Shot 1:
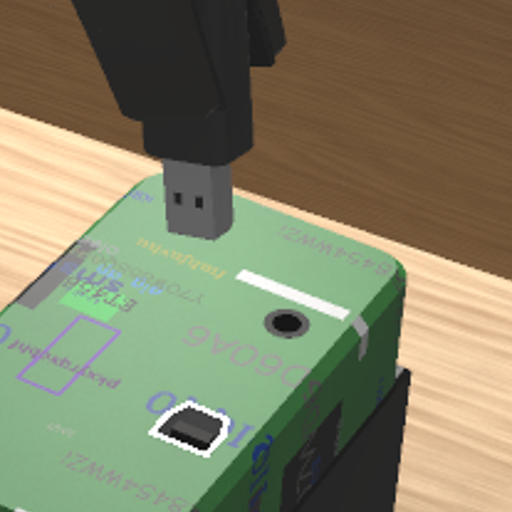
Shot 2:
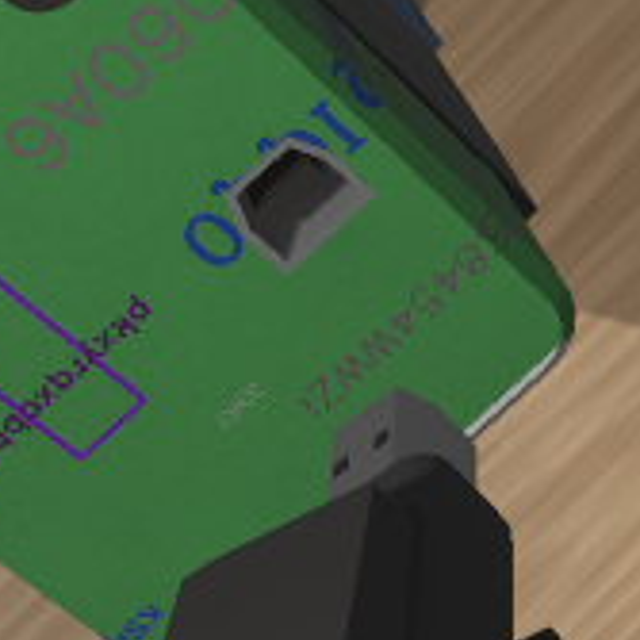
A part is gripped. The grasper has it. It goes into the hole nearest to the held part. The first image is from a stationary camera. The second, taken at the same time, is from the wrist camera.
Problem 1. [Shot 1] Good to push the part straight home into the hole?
Not yet. Tilt the part's tail end 7° right and 14° towards the camera, pivoting on its tip. Then slide it straight in.
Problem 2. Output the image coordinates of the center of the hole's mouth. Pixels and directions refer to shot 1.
(193, 427)
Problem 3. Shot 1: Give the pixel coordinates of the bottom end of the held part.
(204, 228)
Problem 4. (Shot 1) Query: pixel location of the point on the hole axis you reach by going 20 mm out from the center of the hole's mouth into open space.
(199, 326)
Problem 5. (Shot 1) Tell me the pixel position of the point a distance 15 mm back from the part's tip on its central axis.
(197, 130)
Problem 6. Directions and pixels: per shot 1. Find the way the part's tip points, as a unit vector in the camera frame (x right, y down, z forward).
[0.03, 0.92, 0.39]
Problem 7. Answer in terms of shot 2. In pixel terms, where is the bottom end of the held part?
(399, 440)
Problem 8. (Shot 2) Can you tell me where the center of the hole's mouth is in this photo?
(293, 199)
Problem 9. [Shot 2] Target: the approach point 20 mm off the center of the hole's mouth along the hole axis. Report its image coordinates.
(345, 313)
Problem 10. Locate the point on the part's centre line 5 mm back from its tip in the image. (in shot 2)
(396, 482)
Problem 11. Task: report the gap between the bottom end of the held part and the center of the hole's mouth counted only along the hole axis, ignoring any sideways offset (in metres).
0.0382 m
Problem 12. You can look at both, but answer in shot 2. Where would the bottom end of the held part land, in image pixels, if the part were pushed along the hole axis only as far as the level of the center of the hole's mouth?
(292, 201)
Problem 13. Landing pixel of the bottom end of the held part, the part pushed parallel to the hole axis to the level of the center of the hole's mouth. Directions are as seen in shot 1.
(192, 427)
